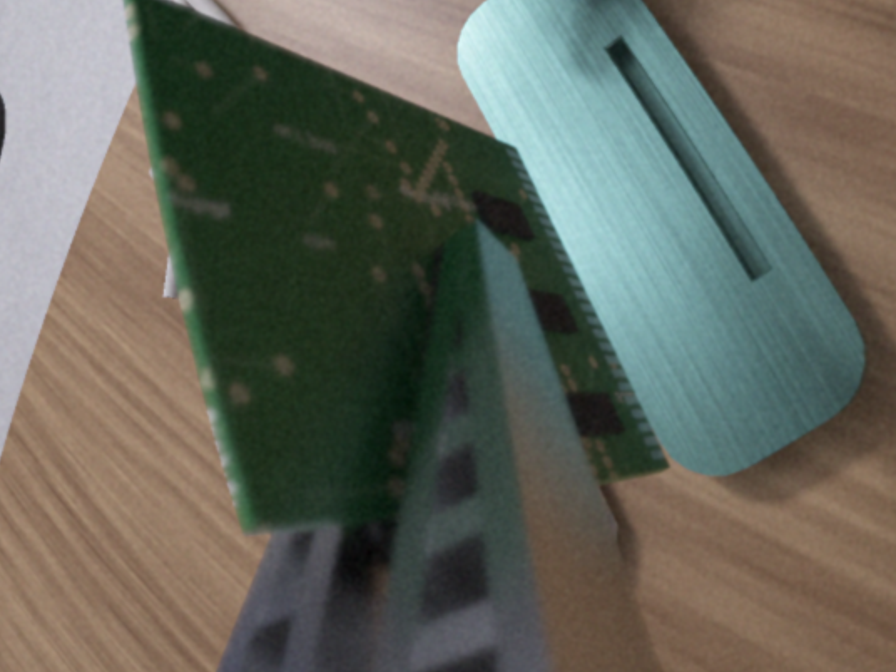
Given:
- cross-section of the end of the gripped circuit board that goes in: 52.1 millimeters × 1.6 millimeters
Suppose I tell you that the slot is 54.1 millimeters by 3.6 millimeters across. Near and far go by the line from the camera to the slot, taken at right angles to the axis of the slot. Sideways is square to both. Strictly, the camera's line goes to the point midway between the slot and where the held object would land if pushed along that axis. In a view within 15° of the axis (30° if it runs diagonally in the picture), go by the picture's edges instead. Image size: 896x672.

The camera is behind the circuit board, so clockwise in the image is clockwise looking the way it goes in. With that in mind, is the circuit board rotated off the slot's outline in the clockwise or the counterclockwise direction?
It's rotated off in the clockwise direction.
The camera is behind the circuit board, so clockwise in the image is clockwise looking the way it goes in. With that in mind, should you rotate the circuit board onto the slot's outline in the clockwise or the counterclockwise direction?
Rotate it in the counterclockwise direction.
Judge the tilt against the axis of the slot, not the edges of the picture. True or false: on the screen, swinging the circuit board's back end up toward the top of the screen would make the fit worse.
False
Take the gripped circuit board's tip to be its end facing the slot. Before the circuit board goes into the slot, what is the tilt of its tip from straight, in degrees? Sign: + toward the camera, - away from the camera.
+4.9°
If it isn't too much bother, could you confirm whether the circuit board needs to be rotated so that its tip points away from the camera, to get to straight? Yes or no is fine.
Yes
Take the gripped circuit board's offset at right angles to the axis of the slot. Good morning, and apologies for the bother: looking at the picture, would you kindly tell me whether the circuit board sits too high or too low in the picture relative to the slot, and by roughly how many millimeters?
Too low, by 27.9 mm
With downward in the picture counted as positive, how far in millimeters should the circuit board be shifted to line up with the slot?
-27.9 mm
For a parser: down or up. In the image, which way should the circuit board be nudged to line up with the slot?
up
